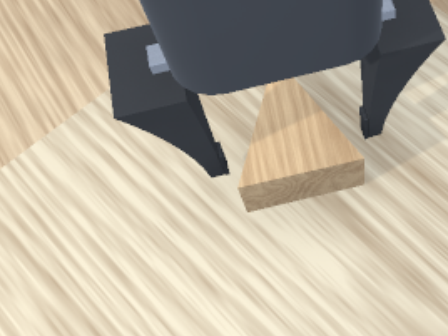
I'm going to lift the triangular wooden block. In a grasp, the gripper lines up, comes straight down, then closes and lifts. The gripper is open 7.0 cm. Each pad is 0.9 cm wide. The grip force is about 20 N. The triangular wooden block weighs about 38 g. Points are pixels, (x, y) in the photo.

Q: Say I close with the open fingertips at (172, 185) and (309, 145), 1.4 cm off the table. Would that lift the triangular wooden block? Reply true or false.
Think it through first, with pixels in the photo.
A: Way in: a finger hits the triangular wooden block at (312, 136).
Answer: false
